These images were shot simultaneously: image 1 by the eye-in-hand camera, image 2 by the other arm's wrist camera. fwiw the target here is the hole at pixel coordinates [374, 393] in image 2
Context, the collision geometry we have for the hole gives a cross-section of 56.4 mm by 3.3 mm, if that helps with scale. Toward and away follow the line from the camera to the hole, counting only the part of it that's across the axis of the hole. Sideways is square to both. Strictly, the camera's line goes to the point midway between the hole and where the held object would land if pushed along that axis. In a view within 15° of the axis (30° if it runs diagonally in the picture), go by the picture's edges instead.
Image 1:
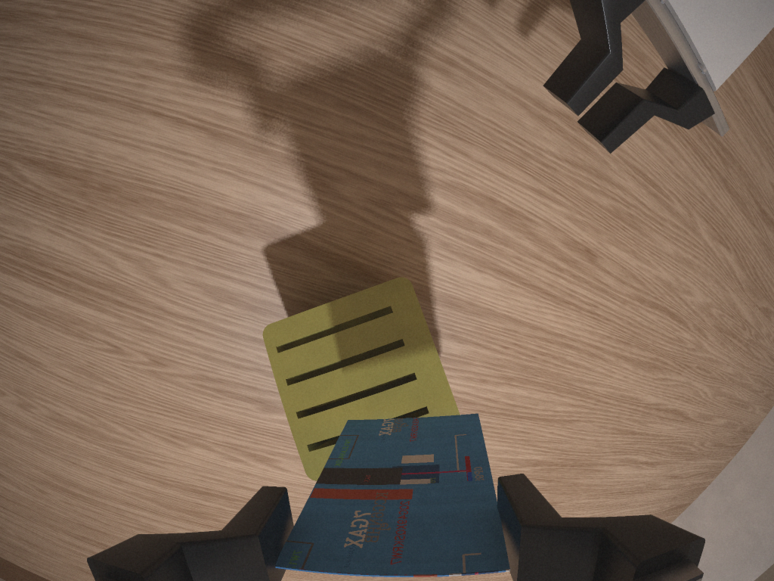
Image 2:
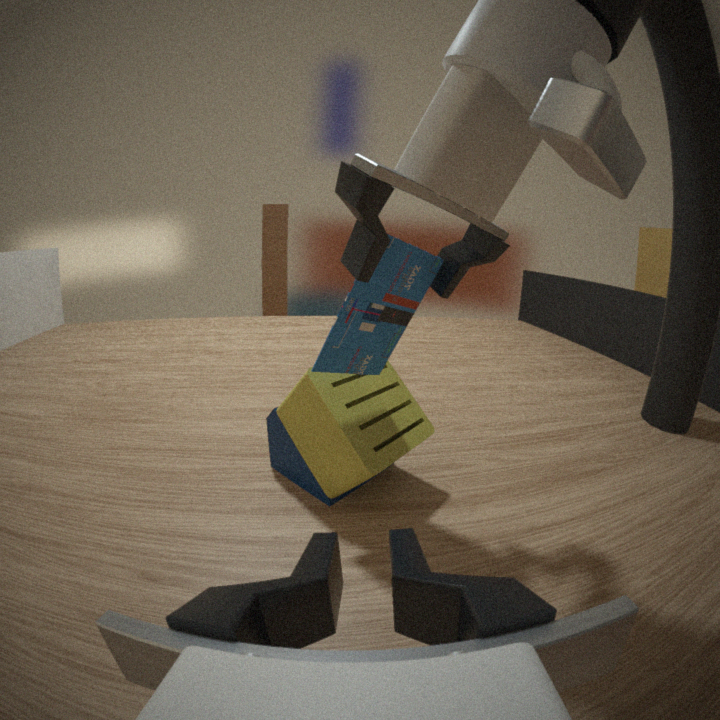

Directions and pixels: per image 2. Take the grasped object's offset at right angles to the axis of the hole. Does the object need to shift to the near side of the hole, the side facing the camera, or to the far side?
far

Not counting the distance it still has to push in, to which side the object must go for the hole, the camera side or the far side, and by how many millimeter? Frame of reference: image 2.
To the far side, 15.8 mm.

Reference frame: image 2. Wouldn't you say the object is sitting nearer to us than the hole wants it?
Yes

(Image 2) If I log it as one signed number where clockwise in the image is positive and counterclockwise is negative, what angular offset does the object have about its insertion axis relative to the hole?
16°

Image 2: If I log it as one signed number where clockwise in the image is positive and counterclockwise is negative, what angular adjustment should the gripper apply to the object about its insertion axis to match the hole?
-16°

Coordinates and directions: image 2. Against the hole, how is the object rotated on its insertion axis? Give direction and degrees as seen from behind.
Clockwise 16°

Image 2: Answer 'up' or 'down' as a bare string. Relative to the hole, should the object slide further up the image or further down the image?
down

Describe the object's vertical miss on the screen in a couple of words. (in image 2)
Too far up

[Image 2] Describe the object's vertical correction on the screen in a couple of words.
Move it down

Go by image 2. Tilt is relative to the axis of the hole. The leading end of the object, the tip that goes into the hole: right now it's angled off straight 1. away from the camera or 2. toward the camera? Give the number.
2

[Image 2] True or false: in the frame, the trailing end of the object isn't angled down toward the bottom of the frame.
True

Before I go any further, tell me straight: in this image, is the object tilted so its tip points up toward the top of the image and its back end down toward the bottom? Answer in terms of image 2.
No
